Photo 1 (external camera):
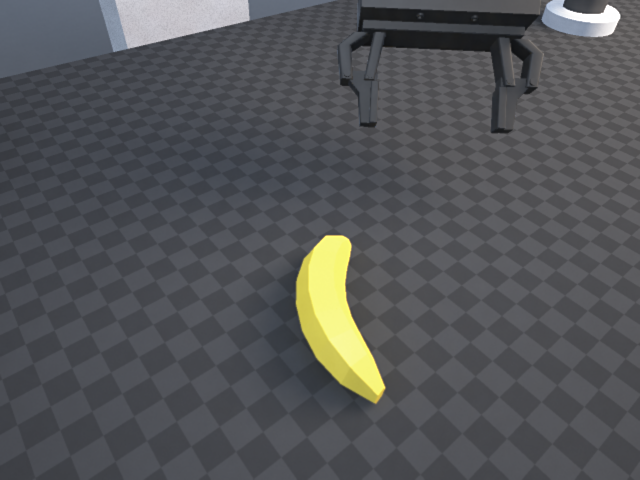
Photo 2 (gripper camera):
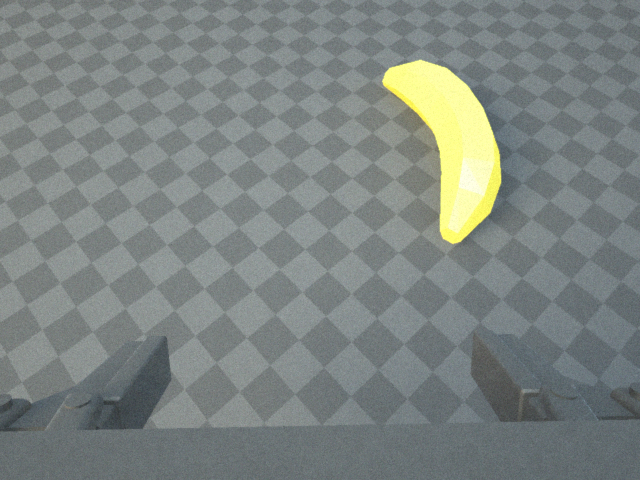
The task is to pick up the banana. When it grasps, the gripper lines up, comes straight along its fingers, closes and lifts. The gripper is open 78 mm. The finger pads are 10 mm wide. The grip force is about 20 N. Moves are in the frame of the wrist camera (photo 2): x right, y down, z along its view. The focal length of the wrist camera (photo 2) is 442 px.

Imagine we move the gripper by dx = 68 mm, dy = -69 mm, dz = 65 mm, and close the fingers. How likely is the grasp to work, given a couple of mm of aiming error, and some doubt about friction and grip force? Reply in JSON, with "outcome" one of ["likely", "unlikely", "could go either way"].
{"outcome": "unlikely"}

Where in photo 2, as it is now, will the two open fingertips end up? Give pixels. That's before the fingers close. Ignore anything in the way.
(392, 145) and (584, 142)
